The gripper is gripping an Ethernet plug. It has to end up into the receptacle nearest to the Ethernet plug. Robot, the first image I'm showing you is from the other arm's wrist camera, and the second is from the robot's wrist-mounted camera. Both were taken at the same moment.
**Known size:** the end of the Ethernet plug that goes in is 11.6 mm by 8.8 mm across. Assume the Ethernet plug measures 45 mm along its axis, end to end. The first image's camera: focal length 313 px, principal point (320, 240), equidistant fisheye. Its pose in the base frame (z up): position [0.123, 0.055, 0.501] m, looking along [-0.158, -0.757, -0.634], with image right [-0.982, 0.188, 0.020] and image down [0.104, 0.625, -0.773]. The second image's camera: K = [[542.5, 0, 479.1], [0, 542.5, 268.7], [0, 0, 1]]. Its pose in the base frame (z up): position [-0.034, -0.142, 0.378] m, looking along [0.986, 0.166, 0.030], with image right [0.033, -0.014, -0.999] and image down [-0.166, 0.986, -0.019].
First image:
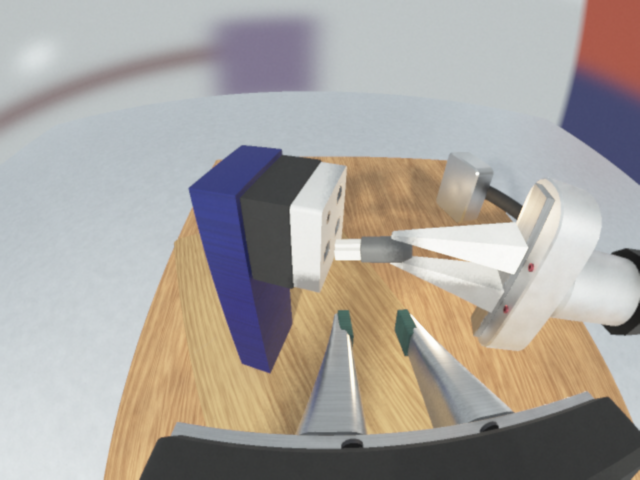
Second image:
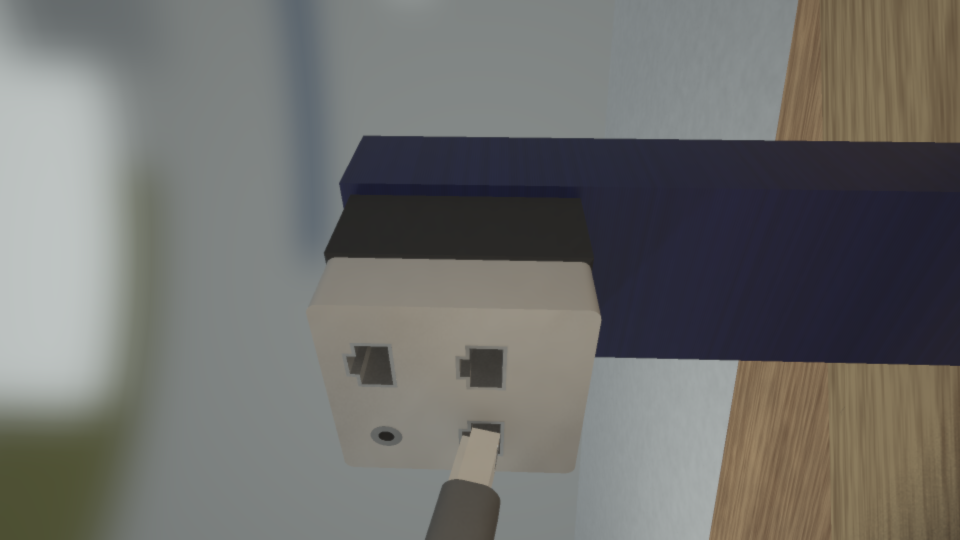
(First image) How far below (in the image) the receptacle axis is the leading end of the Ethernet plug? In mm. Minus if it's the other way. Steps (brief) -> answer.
Leading end at (336, 249), receptacle at (326, 251)
Gap along the axis ≈ 4.8 mm
Pushed straight in, it lands at (328, 247)
Its miss has a component of 4.3 px toward the top of the picture
Scale that way ≈ 1.69 px/mm
Offset = 4.3 / 1.69 = 2.5 mm
Answer: -2.5

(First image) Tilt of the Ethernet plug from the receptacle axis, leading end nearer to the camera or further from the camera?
further

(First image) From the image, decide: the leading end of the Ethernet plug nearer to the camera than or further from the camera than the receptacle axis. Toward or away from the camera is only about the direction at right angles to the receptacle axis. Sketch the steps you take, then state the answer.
The first image: leading end at (336, 249), receptacle at (326, 251)
The second image: leading end at (484, 446), receptacle at (485, 438)
Let g be the gap along the axis, d the offset away from the first image's camera, and s the offset downward in the first image
s ≈ -2.6 mm
In the first image it looks 5.2 mm out along the axis: 0.98 g + 0.18 d = 5.2
In the second image it looks -0.2 mm across the axis (right is positive): 0.66 d + 0.75 s = -0.2
Solving: g = 4.8 mm, d = 2.7 mm
Answer: further

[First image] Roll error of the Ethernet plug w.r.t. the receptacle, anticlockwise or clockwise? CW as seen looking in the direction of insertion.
clockwise
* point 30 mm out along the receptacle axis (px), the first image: (377, 262)
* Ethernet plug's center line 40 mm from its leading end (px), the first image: (404, 249)
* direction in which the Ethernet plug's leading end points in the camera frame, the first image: [-0.97, 0.00, 0.24]
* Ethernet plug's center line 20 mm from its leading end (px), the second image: (464, 522)
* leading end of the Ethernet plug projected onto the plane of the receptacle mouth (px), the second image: (485, 429)

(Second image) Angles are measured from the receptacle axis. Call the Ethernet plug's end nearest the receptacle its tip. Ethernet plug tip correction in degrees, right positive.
-10

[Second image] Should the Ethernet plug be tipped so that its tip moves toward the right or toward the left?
Its tip should move toward the left.
